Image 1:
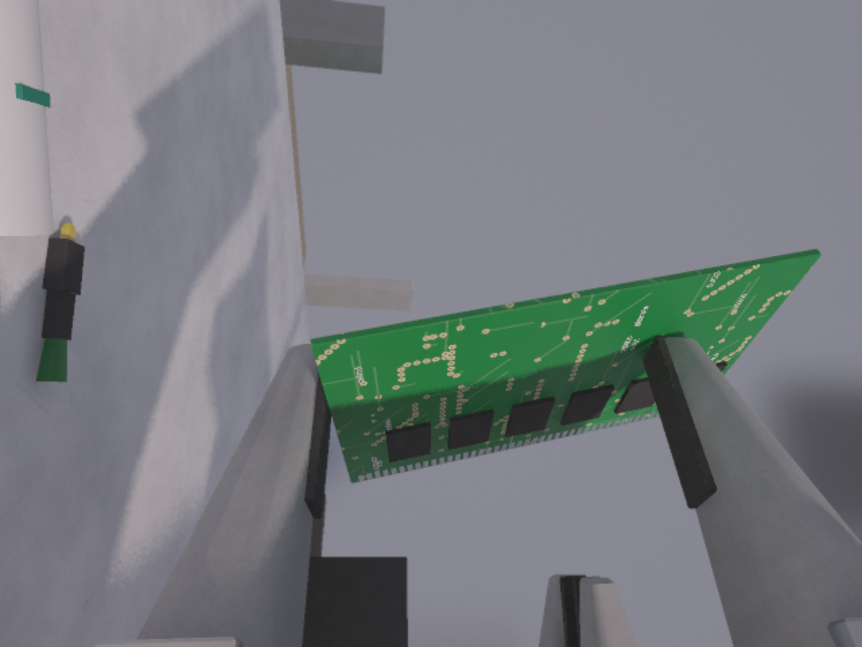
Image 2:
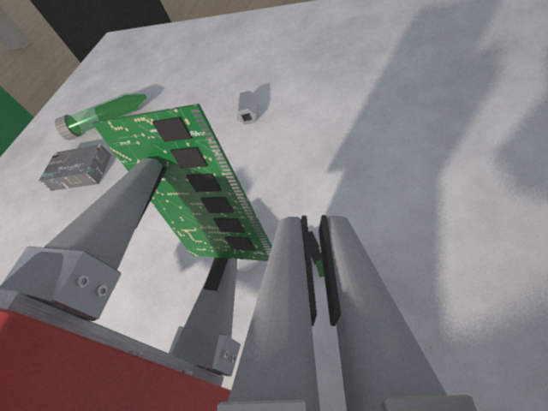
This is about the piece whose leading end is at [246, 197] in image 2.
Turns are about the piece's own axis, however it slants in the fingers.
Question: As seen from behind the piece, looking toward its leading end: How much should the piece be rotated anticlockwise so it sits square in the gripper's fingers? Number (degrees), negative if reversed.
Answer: -11

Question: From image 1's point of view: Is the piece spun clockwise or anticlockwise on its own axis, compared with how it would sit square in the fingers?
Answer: Anticlockwise

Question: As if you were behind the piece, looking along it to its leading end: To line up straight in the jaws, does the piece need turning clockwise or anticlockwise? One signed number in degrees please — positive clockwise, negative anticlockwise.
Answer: +11

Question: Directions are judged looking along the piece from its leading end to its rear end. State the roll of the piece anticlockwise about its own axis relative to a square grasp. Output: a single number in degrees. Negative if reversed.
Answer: -11
